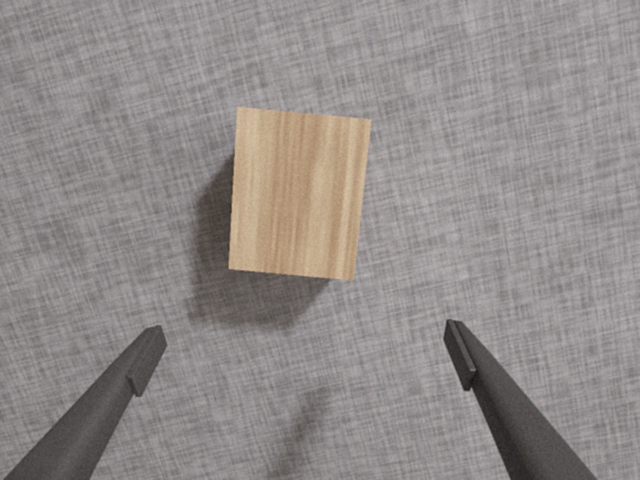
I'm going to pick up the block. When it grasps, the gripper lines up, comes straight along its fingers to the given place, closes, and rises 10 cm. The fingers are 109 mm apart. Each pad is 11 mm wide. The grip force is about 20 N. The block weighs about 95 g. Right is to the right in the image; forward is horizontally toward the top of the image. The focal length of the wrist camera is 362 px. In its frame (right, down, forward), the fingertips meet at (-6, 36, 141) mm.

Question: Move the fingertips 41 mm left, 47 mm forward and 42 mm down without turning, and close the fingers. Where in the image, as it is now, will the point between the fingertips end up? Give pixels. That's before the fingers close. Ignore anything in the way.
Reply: (222, 204)

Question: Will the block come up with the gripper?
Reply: No

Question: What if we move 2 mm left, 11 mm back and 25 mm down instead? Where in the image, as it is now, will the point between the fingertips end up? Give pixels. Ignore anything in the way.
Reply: (301, 332)

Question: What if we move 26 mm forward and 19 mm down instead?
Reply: (305, 255)
